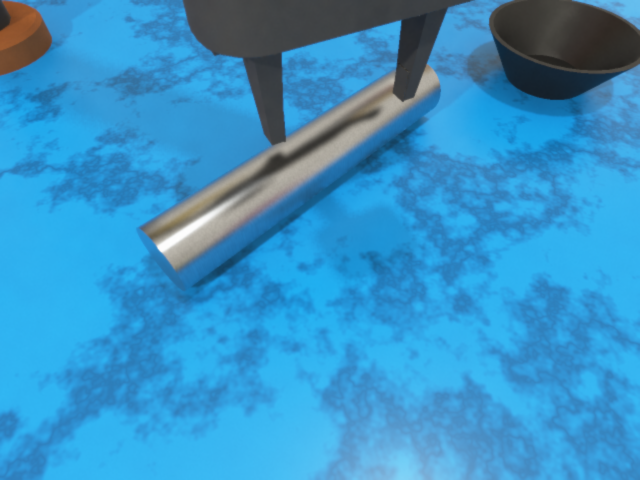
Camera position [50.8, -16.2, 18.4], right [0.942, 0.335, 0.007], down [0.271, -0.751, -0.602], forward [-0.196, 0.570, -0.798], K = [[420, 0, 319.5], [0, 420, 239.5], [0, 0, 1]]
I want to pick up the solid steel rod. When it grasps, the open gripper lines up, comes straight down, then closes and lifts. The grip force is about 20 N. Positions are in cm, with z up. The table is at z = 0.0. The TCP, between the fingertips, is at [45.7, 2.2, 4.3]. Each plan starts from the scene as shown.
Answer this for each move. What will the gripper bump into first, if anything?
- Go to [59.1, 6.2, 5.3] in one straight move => Nothing
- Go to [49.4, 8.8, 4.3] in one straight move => Nothing
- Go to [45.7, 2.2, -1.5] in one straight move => The solid steel rod
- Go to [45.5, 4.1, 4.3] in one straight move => Nothing
